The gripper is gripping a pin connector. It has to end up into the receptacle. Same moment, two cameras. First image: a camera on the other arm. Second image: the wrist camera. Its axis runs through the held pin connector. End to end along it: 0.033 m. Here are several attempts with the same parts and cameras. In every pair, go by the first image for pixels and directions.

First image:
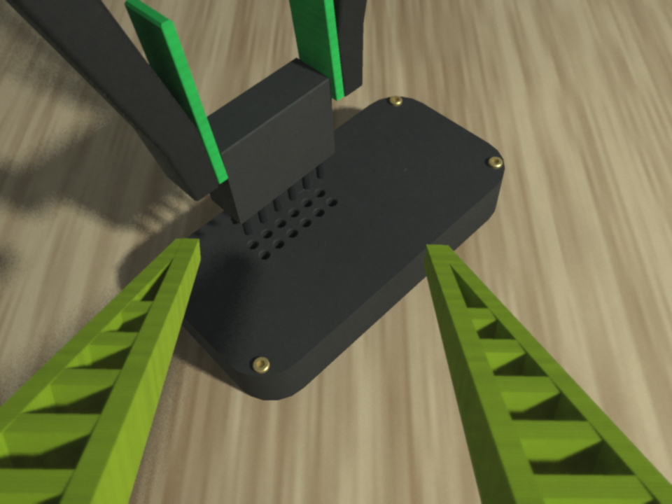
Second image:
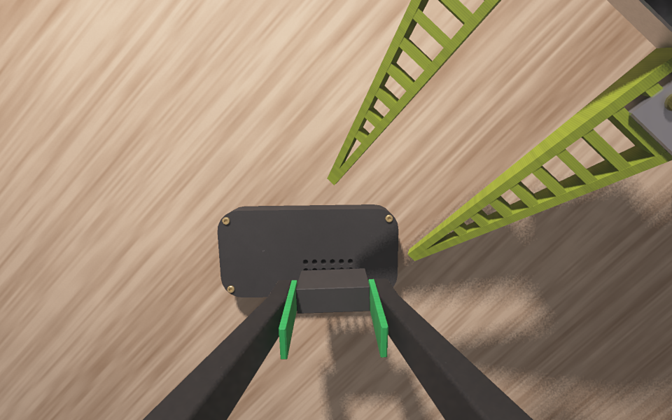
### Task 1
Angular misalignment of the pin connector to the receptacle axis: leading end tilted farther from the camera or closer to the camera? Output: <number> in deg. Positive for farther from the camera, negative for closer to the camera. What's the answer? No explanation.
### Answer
+1
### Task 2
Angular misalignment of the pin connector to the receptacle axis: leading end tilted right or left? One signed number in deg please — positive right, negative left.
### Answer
-1
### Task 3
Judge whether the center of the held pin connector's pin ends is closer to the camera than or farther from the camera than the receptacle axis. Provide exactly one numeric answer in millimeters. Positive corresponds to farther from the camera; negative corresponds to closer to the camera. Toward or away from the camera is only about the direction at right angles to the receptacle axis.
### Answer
-2.1
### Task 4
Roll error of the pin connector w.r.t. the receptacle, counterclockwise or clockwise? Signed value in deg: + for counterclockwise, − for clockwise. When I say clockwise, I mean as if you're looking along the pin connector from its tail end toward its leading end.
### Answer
+2
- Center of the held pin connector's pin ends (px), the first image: [278, 198]

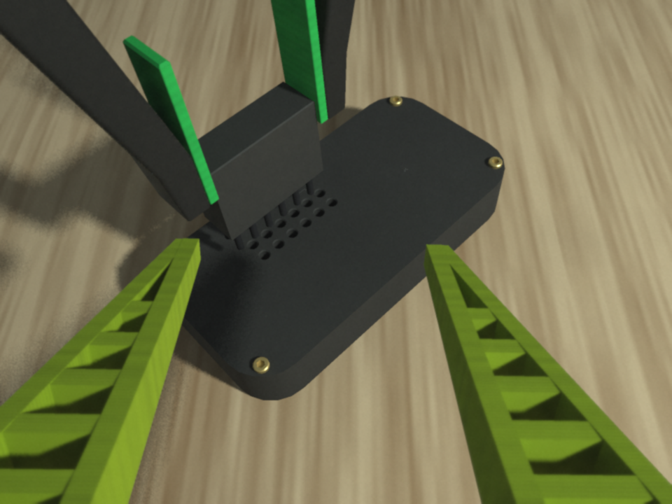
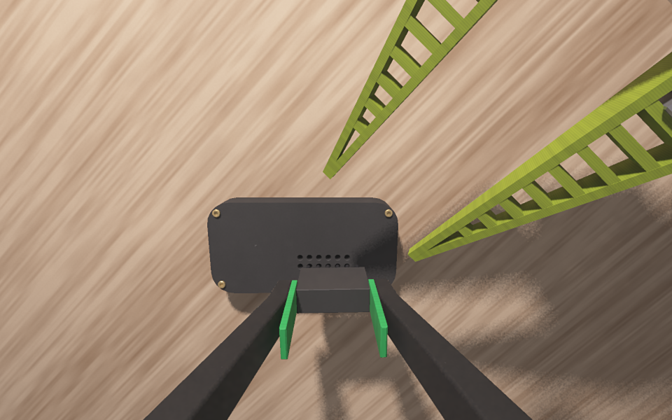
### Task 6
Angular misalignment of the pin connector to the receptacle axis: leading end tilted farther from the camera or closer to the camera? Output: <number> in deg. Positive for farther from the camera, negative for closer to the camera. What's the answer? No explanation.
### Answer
0
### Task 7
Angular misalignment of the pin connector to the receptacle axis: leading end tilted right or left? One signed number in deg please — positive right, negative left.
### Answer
0
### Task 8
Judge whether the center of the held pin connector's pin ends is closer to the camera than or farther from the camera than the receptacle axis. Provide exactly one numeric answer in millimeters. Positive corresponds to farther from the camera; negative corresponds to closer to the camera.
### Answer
-0.3
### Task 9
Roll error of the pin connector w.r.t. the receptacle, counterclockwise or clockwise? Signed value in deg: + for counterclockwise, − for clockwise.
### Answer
+1
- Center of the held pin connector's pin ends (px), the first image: [270, 213]

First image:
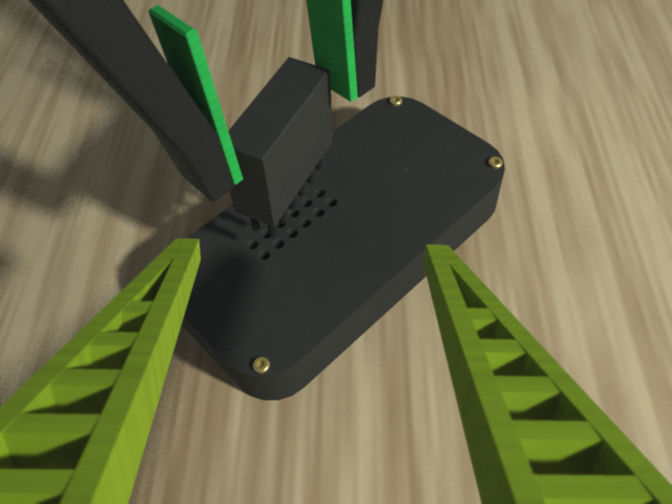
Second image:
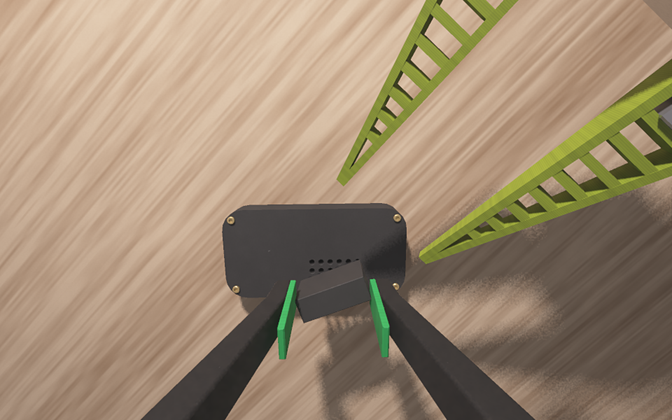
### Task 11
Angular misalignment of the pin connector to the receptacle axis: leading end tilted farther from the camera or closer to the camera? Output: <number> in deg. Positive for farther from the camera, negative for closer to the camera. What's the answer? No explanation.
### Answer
+1
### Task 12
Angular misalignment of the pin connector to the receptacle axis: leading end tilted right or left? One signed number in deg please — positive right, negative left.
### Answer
-3
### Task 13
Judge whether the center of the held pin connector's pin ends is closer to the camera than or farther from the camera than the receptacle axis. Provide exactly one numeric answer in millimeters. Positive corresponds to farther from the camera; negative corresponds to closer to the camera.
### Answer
+0.2
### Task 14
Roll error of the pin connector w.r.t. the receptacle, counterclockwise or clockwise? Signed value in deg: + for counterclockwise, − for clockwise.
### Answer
+20
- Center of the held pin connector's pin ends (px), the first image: [288, 196]

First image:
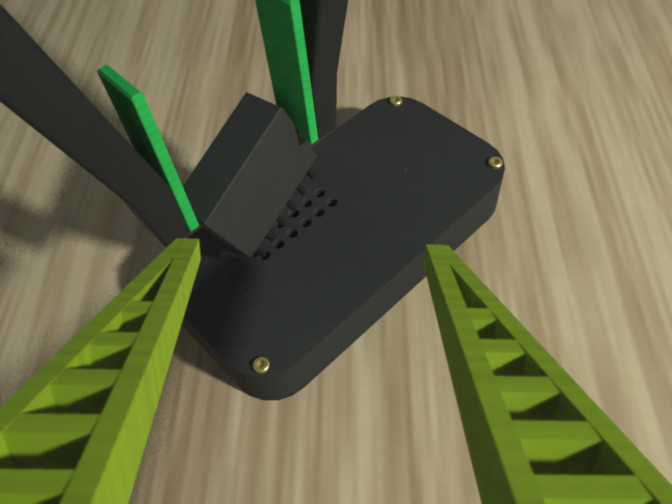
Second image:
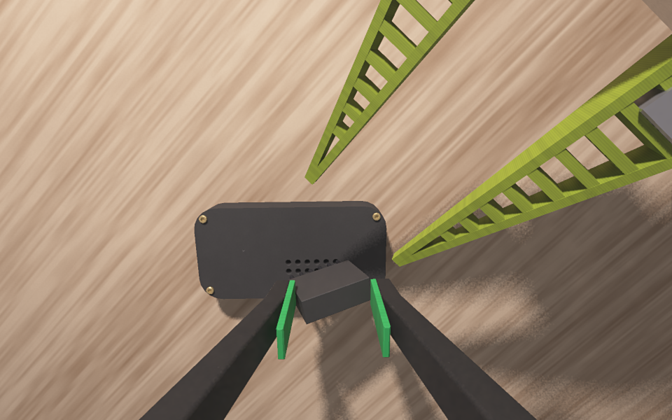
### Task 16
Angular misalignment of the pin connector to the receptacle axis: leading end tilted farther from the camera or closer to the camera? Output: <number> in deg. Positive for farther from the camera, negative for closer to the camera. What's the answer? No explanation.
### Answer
+12
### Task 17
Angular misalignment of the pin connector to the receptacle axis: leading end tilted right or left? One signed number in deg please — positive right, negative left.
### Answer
+16
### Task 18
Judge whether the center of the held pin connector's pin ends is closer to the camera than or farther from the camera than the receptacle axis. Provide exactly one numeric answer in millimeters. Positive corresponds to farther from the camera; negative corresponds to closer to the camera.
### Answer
-0.1
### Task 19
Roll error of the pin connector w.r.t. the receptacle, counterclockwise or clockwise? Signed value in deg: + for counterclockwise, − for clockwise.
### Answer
+10
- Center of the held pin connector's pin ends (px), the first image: [281, 210]
